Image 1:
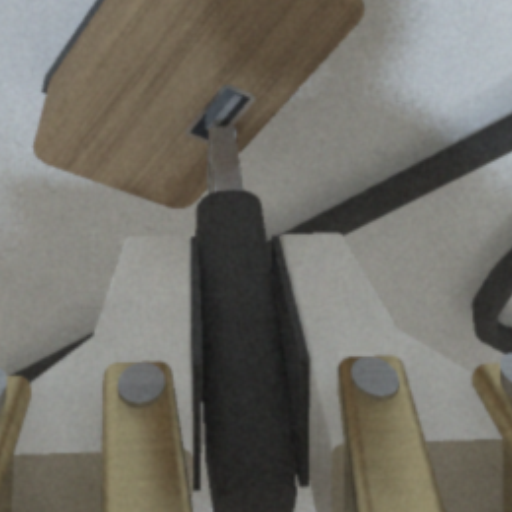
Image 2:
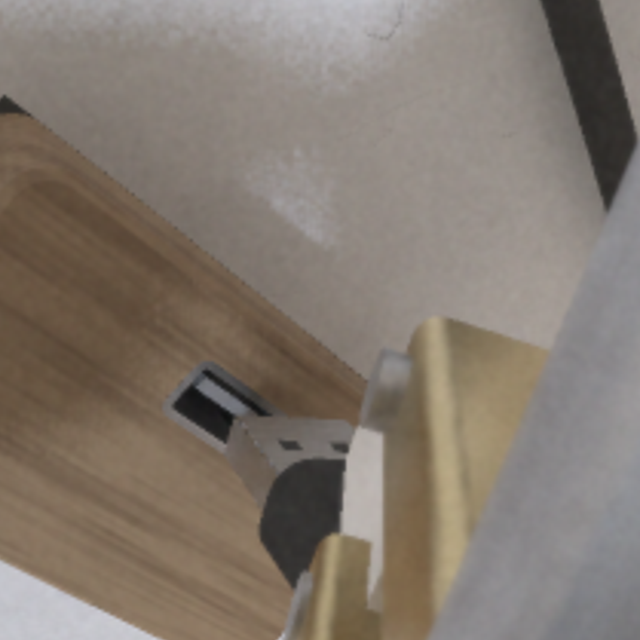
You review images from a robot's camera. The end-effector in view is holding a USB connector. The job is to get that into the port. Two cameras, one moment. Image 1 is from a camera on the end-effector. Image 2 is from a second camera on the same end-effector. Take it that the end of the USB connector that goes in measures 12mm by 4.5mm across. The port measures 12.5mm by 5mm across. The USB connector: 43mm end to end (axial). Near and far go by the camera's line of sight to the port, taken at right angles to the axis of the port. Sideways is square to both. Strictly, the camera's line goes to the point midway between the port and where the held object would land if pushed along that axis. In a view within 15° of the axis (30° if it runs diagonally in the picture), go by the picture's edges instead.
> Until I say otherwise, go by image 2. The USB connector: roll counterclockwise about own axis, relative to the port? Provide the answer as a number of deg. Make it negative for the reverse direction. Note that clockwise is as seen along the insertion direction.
30
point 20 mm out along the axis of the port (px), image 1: (225, 234)

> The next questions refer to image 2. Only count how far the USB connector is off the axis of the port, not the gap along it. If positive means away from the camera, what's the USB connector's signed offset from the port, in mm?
+2.8 mm

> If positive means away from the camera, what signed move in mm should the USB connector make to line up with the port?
-2.8 mm
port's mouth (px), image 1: (219, 115)
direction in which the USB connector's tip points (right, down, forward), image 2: [-0.45, -0.59, 0.67]
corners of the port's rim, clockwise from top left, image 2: (205, 367), (290, 428), (256, 464), (169, 406)
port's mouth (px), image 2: (231, 417)
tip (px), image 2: (285, 437)
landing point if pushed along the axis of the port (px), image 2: (271, 417)

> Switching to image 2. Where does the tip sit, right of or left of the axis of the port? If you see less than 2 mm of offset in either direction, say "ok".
right

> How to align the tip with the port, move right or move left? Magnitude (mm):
left, 3.1 mm
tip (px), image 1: (220, 151)
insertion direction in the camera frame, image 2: [-0.46, -0.62, 0.64]
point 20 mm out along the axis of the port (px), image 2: (317, 541)
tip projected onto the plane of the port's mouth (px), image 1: (219, 132)

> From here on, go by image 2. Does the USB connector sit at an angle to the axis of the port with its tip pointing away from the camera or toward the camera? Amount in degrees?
away, 3°
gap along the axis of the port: 3.7 mm
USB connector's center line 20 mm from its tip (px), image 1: (233, 277)

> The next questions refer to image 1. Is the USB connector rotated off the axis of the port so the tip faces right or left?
left

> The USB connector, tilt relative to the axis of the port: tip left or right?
left
